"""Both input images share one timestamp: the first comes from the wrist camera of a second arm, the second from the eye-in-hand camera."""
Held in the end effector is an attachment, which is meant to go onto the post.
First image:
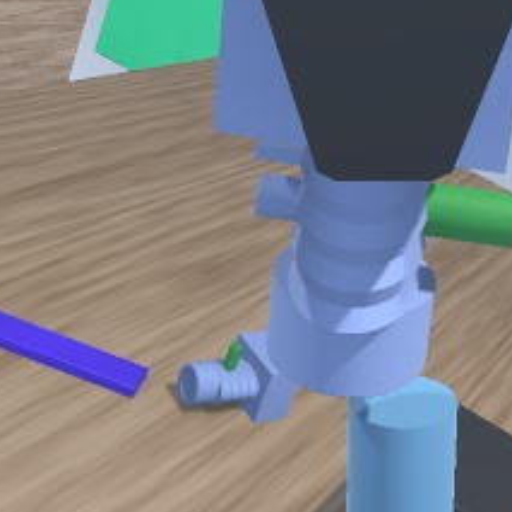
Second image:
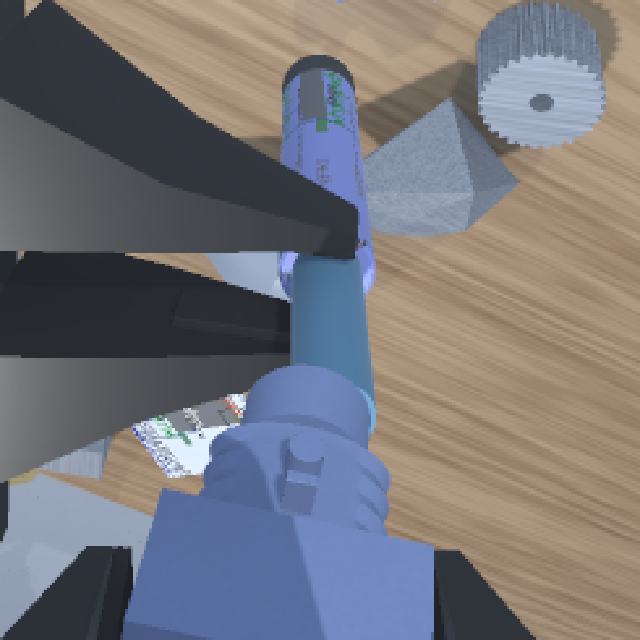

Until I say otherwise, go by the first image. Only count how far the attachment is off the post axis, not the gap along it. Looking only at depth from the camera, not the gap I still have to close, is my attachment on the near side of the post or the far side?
It's on the near side.
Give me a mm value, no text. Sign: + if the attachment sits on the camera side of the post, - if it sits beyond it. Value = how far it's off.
4
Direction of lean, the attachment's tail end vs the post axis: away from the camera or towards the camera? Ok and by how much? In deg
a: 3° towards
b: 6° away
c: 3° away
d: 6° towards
d
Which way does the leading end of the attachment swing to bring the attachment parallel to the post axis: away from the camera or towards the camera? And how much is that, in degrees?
6° towards
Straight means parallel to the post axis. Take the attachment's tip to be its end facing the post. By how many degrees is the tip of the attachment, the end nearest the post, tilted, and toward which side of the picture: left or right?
5° to the left
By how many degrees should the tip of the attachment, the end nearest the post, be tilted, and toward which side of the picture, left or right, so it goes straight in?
5° to the right
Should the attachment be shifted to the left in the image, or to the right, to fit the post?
It should be shifted to the right.
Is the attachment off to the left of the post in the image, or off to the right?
It's off to the left.
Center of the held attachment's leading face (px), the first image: (345, 352)
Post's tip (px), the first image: (402, 400)
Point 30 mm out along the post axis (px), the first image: (411, 100)
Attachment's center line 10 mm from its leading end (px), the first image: (357, 256)
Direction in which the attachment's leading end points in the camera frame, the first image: [-0.13, 0.94, 0.32]
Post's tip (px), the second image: (333, 417)
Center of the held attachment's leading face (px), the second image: (307, 413)
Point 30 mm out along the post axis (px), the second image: (342, 611)
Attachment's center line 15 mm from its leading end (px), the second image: (292, 514)
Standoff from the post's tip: 7 mm
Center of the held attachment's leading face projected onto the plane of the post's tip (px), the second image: (307, 377)
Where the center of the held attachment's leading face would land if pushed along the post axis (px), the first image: (344, 419)
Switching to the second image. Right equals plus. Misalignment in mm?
-3 mm
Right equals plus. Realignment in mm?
3 mm
